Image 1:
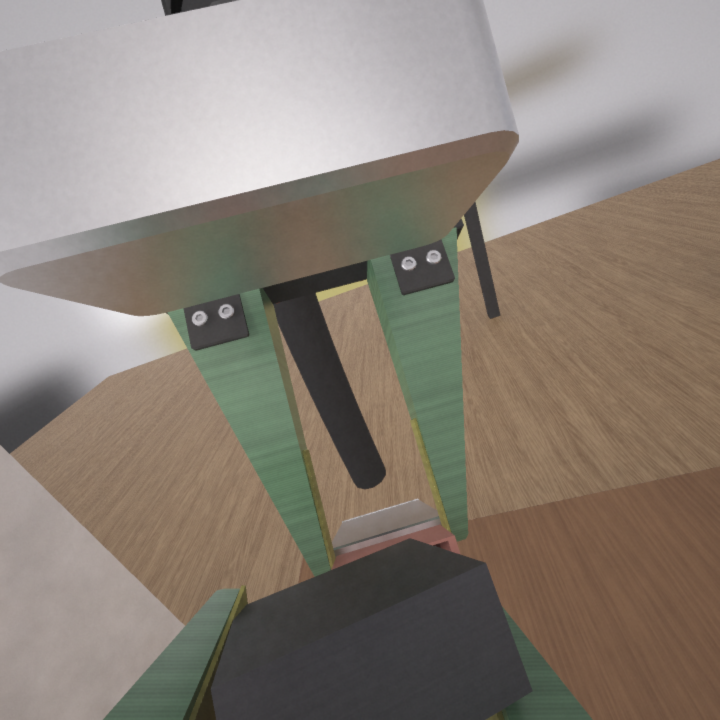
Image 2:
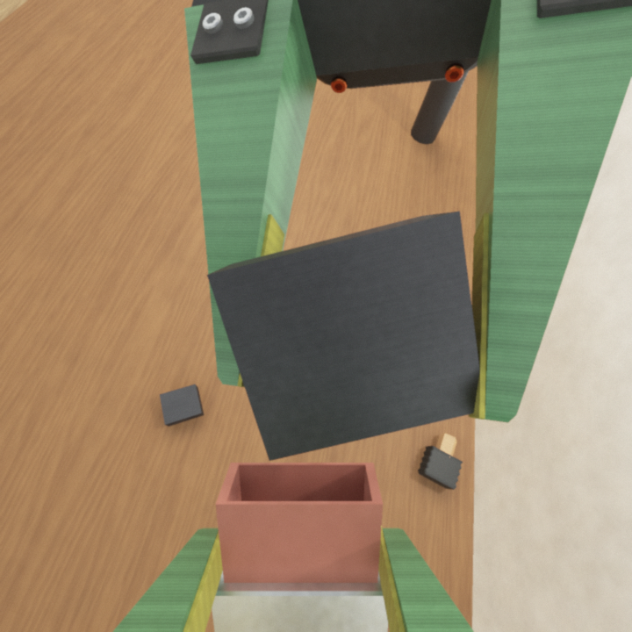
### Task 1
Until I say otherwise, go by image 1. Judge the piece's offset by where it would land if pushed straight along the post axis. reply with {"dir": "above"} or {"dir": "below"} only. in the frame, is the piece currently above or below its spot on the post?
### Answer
{"dir": "below"}

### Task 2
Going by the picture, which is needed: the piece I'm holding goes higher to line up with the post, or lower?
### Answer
higher

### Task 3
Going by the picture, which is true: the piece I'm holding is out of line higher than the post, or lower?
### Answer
lower

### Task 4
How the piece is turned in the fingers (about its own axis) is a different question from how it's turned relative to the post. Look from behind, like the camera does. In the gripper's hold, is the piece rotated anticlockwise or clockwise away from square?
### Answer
It's rotated anticlockwise by 17.4 degrees.

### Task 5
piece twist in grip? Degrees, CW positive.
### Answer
-17.4°

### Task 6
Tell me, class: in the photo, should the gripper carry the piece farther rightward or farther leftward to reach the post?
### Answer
It should carry it farther rightward.

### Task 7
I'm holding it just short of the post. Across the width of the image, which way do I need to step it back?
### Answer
To the right.

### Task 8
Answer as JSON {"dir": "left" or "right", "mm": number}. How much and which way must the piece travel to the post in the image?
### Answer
{"dir": "right", "mm": 13.7}

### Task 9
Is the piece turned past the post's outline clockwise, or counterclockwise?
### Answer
counterclockwise

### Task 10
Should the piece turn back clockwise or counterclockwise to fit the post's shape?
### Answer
clockwise

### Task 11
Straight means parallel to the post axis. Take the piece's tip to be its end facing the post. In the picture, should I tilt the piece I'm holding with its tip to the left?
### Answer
No

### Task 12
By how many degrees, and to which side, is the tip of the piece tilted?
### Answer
13.4° to the left

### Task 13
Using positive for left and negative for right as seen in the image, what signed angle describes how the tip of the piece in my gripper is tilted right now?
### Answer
13.4°

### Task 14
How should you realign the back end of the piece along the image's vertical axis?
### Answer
Tilt it down

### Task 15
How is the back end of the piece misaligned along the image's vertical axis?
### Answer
Tilted up

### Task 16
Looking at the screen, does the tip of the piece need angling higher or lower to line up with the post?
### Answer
Higher
